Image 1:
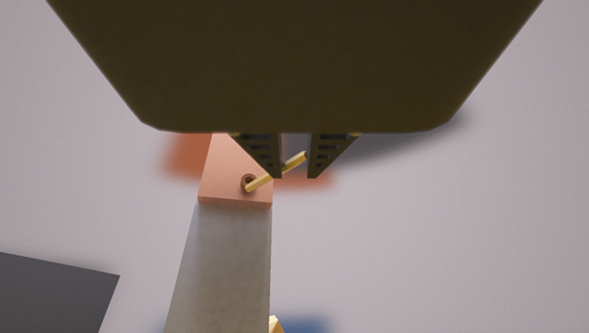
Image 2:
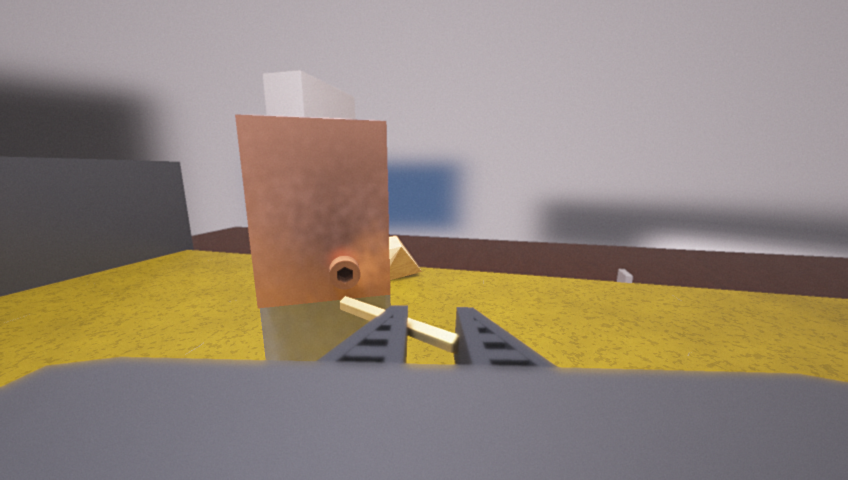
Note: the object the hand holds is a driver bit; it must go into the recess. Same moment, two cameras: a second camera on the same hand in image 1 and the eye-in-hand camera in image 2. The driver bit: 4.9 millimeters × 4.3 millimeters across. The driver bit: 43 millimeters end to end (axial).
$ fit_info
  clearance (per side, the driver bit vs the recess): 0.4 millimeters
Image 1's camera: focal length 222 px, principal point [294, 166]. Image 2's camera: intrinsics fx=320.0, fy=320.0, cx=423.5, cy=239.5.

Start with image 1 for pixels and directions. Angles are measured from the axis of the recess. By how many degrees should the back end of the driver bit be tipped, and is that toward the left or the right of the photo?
34°, toward the left.
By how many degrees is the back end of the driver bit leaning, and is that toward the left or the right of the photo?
34°, toward the right.
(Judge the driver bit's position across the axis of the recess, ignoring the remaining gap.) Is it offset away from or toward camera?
Toward
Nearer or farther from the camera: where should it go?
farther
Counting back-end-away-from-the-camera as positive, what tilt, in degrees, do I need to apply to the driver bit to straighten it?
-6 degrees
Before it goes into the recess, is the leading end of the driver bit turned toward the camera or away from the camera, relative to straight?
toward
